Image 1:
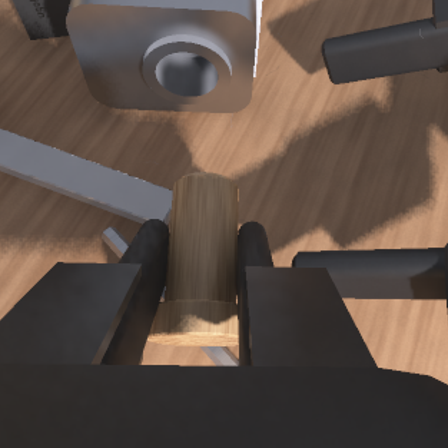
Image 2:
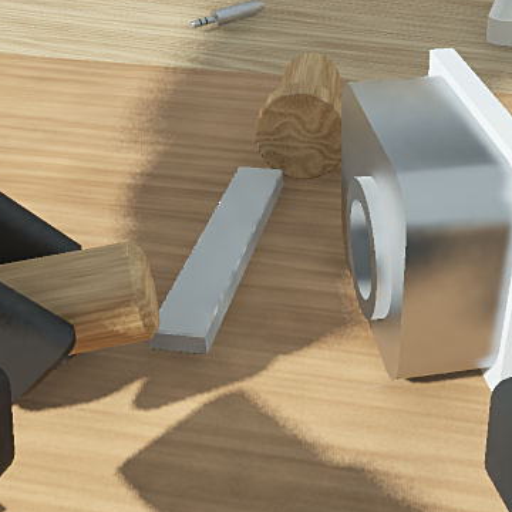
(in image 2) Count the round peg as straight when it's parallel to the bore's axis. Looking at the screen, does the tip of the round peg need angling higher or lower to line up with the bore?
Lower

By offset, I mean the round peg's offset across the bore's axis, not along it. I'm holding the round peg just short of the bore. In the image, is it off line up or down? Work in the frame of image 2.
down

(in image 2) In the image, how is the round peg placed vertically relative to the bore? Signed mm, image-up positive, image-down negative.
-3.7 mm

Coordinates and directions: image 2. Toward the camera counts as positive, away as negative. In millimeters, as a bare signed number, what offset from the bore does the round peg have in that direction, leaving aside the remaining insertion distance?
9.5

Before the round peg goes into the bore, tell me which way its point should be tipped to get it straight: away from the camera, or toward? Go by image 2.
Away

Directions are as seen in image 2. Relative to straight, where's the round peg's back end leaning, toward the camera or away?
It's leaning away from the camera.

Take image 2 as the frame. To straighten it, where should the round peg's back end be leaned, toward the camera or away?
It should be leaned toward the camera.
